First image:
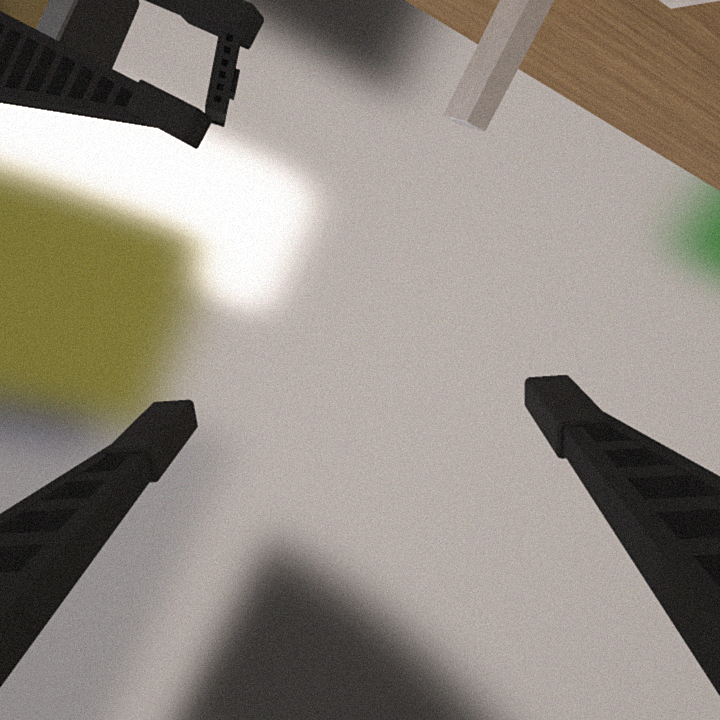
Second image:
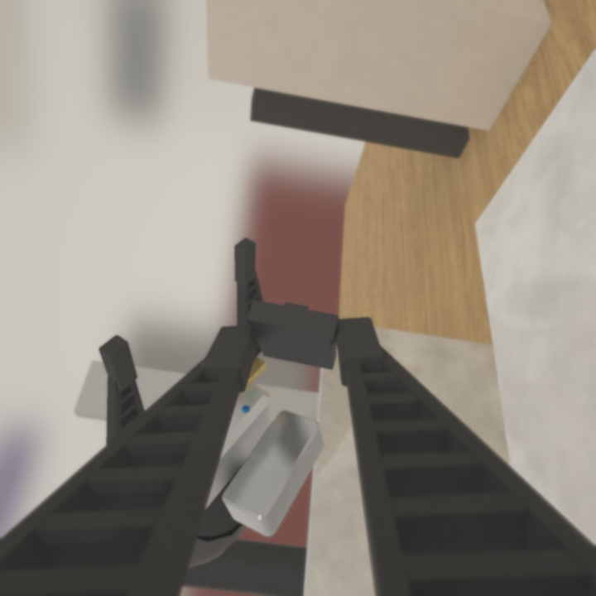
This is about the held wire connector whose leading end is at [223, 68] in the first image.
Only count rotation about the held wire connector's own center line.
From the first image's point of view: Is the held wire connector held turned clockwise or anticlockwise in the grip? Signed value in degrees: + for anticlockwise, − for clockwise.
15.9

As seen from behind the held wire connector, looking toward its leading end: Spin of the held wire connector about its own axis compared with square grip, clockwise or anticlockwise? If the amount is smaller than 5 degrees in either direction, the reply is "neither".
Clockwise

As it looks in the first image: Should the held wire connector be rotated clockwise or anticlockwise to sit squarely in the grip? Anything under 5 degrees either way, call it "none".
Clockwise

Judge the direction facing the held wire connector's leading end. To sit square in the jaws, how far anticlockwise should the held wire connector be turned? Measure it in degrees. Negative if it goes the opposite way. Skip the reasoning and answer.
-15.9
